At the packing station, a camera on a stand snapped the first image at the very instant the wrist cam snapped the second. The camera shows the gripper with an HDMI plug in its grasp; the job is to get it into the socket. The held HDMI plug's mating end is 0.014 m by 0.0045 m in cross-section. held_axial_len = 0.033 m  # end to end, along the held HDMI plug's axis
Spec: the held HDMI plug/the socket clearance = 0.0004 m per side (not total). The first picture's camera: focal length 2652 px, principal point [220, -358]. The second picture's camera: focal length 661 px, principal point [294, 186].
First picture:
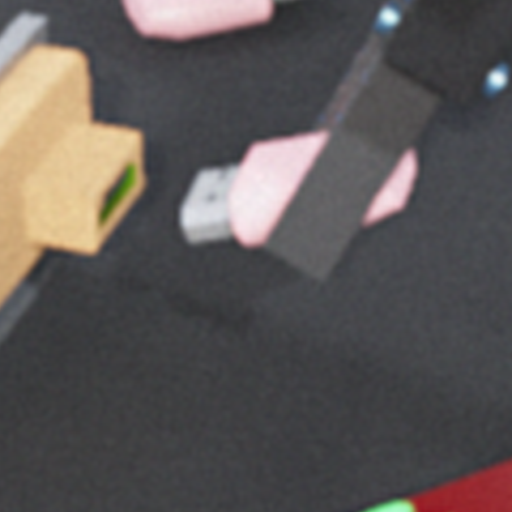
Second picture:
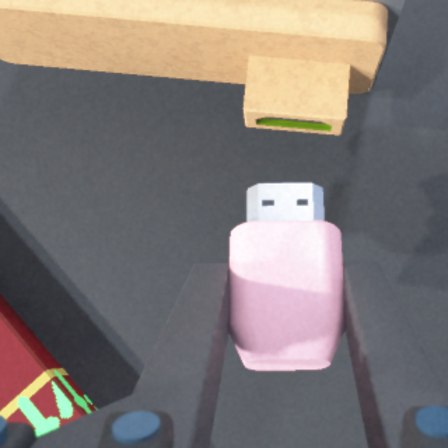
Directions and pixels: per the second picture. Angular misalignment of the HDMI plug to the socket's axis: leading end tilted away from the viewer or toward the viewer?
Away
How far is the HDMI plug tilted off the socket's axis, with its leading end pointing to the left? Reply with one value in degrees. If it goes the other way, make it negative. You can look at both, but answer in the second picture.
+5
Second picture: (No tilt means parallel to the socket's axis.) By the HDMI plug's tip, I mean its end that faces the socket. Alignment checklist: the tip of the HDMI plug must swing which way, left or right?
right
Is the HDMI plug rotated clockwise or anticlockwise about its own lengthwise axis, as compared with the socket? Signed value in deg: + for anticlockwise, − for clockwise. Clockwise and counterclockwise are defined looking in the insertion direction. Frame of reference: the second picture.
+2
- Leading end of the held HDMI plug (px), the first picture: [196, 204]
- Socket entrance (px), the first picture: [117, 191]
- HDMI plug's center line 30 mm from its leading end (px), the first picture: [381, 174]
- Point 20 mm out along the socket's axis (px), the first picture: [240, 212]
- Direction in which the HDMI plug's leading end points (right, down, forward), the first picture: [-0.91, 0.22, 0.35]
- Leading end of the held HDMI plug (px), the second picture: [285, 188]
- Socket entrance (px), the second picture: [293, 123]
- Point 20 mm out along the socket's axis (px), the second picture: [284, 225]
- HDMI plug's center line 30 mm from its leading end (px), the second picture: [287, 346]
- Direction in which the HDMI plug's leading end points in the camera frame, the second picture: [-0.02, -0.86, 0.51]
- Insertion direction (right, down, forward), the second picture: [0.09, -0.97, 0.24]
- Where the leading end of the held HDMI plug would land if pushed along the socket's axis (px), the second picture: [291, 122]
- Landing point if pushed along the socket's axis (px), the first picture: [116, 190]
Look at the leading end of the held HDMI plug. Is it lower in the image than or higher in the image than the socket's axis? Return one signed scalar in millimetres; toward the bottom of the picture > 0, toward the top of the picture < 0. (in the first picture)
-0.1
